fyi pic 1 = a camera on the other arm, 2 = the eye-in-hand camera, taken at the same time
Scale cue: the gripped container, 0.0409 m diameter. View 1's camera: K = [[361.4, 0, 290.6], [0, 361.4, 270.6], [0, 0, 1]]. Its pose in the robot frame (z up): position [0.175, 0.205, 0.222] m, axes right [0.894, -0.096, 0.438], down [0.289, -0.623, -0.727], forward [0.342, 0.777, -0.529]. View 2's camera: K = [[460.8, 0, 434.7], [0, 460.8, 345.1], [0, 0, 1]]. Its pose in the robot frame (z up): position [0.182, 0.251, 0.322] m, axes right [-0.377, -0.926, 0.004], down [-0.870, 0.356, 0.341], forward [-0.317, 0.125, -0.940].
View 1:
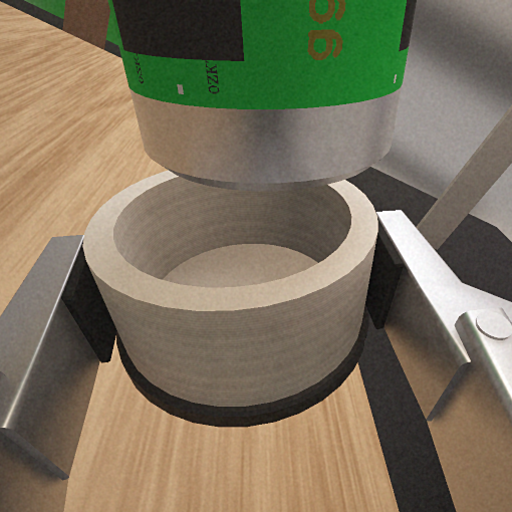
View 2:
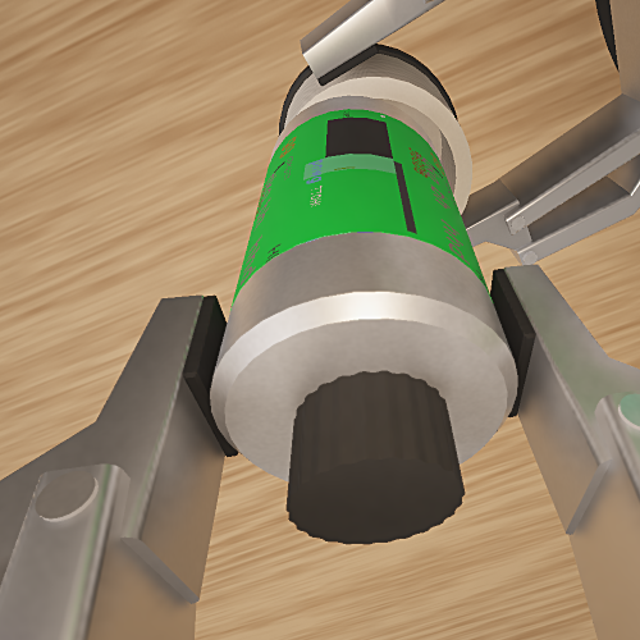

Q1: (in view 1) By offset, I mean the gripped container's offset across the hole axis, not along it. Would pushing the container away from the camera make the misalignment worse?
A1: Yes
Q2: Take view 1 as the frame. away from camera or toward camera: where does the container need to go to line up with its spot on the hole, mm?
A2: toward camera, 3 mm
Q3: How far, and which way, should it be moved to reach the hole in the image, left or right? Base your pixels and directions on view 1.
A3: 7 mm left
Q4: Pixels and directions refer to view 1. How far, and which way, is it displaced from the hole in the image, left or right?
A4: 7 mm right
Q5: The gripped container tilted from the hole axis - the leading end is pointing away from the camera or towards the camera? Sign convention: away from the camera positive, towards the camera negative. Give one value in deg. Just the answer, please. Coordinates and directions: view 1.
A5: -1
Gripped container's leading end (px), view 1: x=269, y=145
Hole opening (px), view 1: x=236, y=211
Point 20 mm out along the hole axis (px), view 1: x=223, y=94
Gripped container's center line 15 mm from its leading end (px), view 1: x=266, y=44
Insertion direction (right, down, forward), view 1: [0.00, 0.78, 0.63]
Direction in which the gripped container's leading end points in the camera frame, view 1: [0.00, 0.80, 0.61]
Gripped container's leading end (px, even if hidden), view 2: x=358, y=184
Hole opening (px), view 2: x=379, y=184
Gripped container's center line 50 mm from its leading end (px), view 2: x=366, y=318
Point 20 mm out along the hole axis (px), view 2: x=386, y=221
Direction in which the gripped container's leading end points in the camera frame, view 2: [-0.14, -0.69, 0.71]
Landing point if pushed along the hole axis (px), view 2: x=356, y=166
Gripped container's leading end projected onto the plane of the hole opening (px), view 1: x=271, y=201
